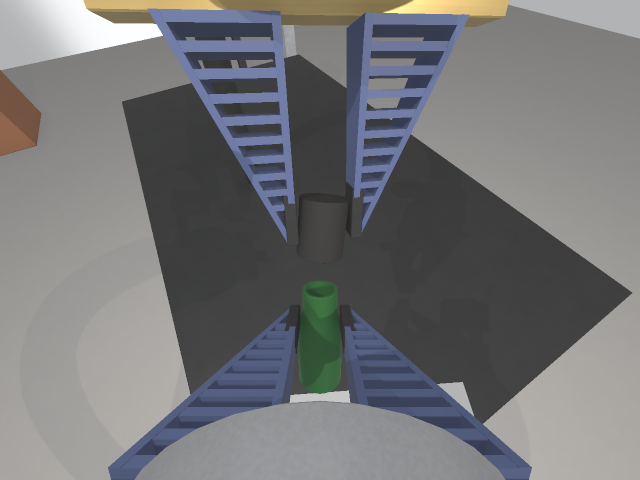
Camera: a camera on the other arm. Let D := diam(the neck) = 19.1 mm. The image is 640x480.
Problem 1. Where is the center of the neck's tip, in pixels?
(319, 288)

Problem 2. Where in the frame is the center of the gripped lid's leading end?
(319, 253)

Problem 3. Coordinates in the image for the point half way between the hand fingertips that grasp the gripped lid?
(323, 236)

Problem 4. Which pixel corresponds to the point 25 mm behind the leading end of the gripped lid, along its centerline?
(323, 205)

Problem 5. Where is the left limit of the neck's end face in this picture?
(302, 288)

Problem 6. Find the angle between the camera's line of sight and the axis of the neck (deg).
59 degrees

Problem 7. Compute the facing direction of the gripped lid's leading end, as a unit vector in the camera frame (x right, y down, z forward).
[-0.08, 0.94, 0.34]

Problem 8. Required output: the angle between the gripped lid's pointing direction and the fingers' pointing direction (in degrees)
11 degrees

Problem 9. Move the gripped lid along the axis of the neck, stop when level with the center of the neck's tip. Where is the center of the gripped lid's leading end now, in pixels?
(319, 288)

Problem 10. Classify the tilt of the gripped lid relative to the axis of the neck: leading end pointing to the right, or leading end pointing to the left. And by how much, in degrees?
left, 4 degrees
